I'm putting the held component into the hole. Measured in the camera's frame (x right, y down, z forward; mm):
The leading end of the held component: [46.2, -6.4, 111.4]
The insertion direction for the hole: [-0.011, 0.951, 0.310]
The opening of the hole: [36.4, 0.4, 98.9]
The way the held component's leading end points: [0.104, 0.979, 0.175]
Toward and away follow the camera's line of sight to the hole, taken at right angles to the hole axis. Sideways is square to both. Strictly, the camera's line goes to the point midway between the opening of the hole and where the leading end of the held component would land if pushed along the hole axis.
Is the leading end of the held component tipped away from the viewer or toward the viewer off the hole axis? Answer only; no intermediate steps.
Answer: toward

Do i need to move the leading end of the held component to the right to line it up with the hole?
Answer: no

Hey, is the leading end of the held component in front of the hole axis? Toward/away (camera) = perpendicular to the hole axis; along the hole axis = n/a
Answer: no

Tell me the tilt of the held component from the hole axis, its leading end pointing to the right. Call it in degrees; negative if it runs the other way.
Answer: 9
